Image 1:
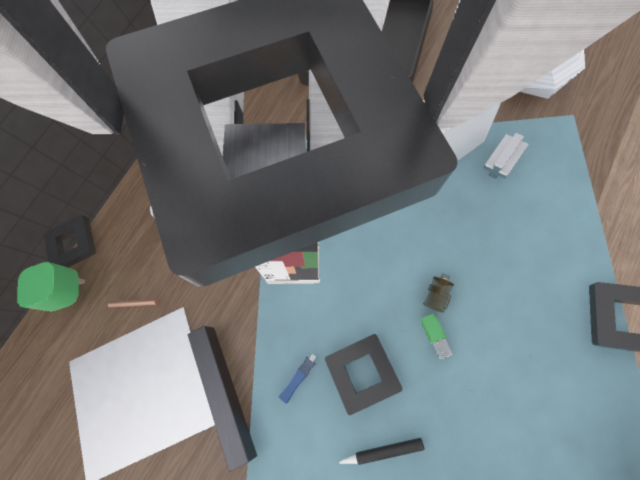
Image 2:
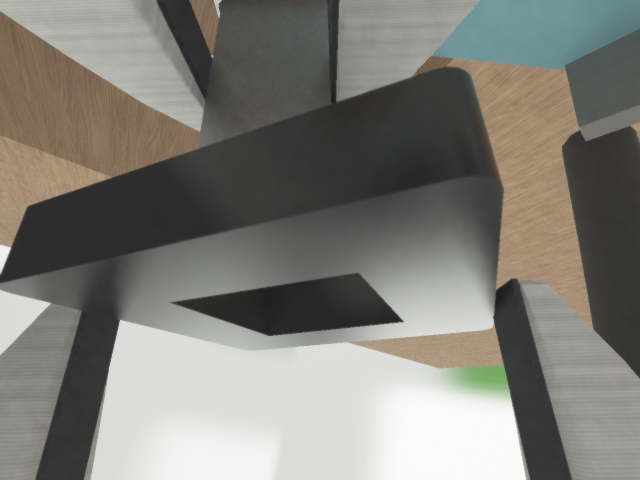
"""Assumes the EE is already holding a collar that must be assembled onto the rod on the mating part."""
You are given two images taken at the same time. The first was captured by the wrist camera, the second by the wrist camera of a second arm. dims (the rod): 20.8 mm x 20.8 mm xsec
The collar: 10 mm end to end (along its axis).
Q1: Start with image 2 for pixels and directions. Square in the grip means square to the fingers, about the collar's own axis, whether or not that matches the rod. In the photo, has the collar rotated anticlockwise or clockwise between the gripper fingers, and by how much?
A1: It has rotated 21° anticlockwise between the fingers.
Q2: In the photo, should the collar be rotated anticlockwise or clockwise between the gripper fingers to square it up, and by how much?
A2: It should be rotated 21° clockwise between the fingers.
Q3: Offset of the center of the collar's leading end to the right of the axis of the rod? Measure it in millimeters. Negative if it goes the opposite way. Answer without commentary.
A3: +4.9
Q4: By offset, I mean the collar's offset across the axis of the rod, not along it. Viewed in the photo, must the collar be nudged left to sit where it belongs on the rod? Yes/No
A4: Yes
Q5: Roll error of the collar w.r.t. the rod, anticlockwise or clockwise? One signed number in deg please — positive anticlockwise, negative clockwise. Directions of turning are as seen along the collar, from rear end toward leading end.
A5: +21
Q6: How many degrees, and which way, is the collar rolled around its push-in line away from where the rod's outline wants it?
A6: 21° counterclockwise.
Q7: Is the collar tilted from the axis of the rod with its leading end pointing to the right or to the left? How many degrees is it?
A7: 0 degrees
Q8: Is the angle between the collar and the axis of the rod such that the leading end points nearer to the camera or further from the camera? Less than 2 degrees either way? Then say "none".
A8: none
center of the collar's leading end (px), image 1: x=277, y=132
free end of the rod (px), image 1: x=263, y=159
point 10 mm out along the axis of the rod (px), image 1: x=256, y=136
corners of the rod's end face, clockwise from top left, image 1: x=224, y=124, x=304, y=122, x=304, y=196, x=219, y=197
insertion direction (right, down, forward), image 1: [0.01, 0.30, 0.95]
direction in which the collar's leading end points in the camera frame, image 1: [0.01, 0.30, 0.95]
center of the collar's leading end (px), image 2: x=301, y=250
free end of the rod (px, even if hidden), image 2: x=274, y=192
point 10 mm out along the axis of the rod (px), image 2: x=271, y=243
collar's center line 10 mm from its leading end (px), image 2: x=301, y=310
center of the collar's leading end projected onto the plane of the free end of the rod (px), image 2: x=301, y=191
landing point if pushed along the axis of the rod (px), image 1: x=283, y=158
